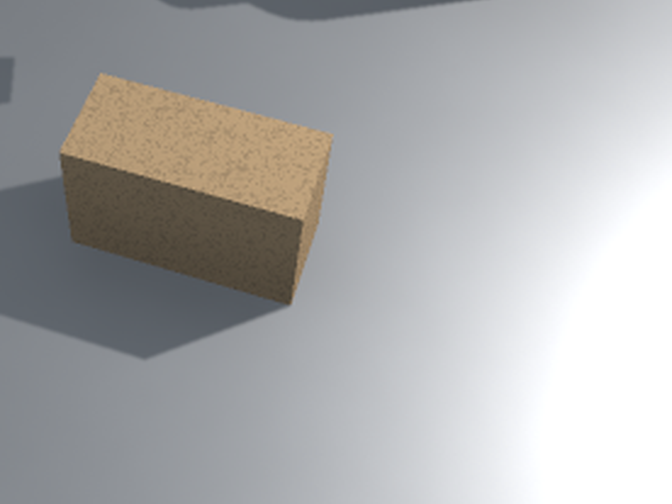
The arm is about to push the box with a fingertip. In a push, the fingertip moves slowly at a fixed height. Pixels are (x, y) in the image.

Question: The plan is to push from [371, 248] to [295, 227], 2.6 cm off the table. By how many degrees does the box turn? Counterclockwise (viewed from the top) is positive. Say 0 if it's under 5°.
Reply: 0
